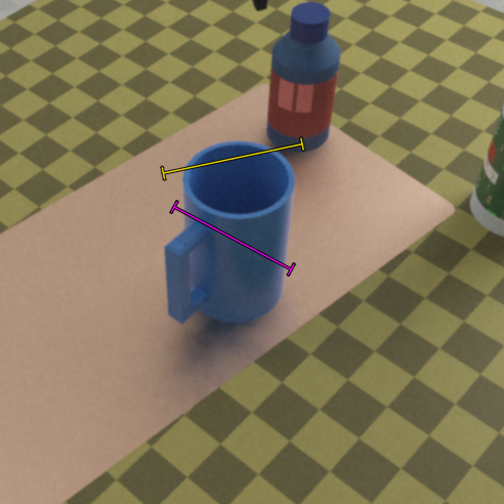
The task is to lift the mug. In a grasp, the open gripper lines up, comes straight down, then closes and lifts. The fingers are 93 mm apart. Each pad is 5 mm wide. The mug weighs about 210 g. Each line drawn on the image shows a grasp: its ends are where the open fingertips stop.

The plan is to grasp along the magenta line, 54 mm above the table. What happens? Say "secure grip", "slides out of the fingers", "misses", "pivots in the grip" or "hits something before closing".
secure grip
